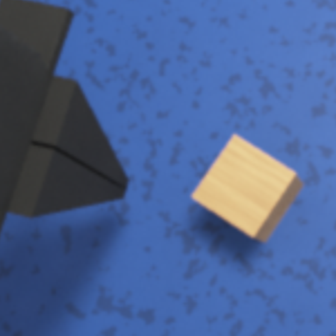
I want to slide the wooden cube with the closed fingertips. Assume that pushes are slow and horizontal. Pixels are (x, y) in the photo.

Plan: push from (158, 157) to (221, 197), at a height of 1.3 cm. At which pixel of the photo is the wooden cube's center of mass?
(250, 190)

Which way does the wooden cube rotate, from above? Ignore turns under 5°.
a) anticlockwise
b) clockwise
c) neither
a
